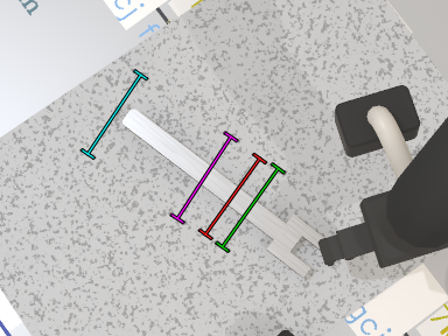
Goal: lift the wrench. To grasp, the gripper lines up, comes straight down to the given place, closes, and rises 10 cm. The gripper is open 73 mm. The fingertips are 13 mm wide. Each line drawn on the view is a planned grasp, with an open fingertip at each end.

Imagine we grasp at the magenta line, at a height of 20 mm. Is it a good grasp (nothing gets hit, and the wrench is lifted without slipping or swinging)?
No.
